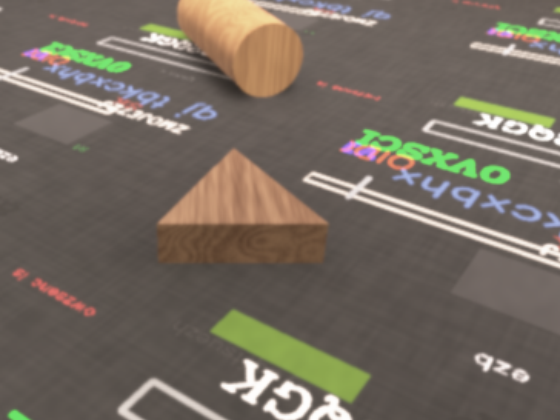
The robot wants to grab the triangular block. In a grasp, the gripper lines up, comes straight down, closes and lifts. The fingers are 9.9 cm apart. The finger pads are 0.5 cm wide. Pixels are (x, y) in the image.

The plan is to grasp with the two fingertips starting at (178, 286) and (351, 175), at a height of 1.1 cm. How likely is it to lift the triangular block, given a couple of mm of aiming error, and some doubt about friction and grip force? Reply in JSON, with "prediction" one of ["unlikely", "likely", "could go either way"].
{"prediction": "could go either way"}
